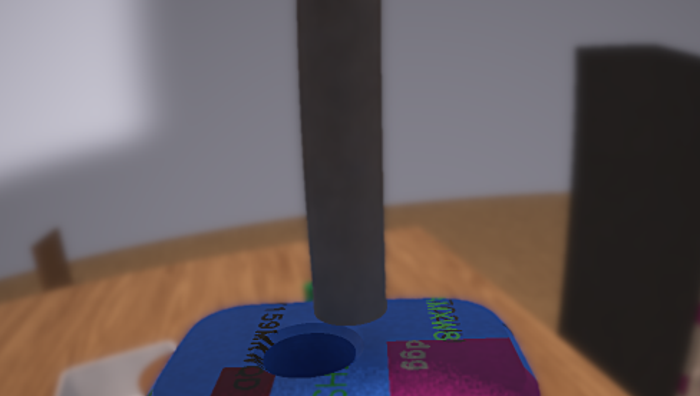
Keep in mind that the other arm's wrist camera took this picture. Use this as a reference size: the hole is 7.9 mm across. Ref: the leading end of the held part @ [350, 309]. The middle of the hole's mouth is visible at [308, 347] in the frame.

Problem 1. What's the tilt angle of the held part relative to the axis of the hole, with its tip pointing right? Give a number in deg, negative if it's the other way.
0.4
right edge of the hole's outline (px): [355, 343]
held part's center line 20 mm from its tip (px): [339, 47]
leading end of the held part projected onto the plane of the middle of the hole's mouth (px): [352, 344]
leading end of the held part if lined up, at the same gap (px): [304, 312]
